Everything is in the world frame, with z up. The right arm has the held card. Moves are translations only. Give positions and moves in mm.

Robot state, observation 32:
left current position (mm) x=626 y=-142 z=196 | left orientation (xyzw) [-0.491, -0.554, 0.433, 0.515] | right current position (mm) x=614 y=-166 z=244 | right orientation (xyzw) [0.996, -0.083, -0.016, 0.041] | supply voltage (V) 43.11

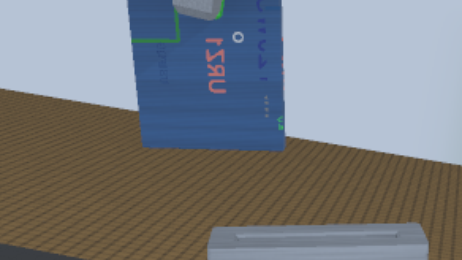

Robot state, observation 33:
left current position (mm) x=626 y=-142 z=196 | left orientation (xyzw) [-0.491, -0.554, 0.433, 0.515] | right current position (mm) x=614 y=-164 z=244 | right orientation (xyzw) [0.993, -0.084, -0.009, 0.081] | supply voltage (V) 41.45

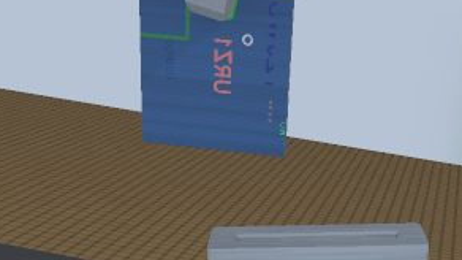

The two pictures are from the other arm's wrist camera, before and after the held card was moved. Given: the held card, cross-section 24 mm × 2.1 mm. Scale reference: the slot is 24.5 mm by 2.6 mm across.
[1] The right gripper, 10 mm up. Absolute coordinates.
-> x=614 y=-164 z=254
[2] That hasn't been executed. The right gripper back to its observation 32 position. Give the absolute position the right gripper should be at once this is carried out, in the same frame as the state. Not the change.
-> x=614 y=-166 z=244
